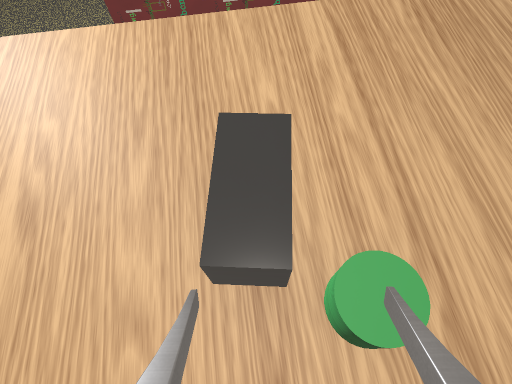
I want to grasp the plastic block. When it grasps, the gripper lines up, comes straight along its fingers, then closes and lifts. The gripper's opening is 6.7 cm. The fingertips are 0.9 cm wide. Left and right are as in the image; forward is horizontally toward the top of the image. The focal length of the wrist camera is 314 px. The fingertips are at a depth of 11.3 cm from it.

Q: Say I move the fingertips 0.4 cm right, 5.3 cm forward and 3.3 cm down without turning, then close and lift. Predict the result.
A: A finger hits the plastic block on the way in.

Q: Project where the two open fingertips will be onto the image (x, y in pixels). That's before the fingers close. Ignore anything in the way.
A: (226, 202) and (352, 199)

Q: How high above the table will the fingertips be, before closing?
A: 1.7 cm

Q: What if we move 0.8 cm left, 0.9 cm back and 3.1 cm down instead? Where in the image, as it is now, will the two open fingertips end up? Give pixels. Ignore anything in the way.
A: (191, 330) and (346, 328)

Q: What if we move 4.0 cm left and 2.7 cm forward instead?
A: (104, 227) and (270, 224)

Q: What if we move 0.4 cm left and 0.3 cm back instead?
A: (186, 306) and (375, 304)

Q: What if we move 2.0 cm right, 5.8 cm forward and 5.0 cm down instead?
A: (257, 207) and (372, 205)

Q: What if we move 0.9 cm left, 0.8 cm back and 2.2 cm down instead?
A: (184, 325) and (346, 323)

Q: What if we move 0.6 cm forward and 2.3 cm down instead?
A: (208, 289) and (363, 287)
